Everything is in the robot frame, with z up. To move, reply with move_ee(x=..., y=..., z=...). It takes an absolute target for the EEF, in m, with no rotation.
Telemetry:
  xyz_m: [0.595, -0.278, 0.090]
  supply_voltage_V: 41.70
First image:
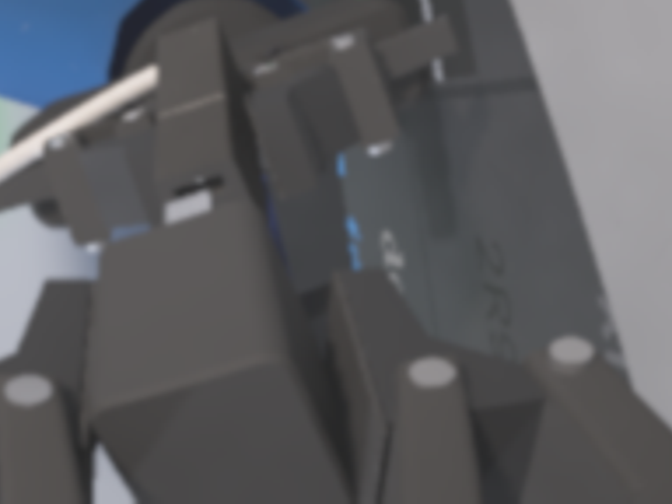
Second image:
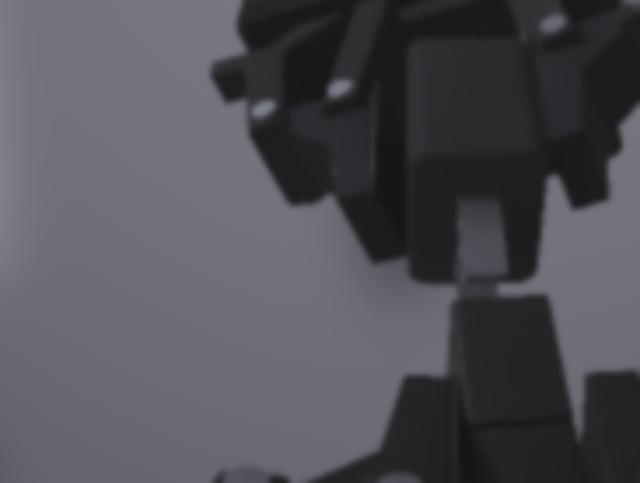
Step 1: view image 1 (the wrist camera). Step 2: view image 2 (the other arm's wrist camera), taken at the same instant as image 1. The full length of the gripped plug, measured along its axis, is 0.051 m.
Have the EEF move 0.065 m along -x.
move_ee(x=0.530, y=-0.278, z=0.090)
